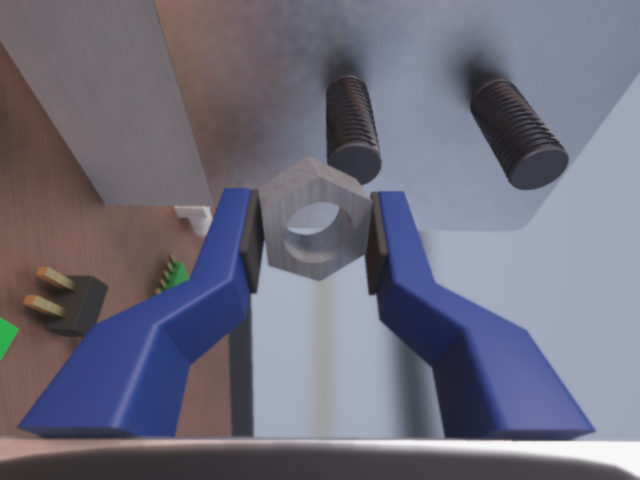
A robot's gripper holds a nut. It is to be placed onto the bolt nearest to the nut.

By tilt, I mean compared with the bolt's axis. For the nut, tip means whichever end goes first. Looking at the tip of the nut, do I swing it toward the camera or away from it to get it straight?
Toward
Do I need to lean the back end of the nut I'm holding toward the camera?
No.
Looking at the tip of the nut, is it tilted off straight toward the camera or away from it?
Away
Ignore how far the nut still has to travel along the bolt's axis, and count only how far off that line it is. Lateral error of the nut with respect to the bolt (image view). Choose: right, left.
Left
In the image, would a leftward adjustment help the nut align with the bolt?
No
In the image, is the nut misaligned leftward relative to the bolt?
Yes
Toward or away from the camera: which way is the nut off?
Away from the camera
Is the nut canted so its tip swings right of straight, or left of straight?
Left
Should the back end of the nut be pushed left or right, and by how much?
Left, 12.6°
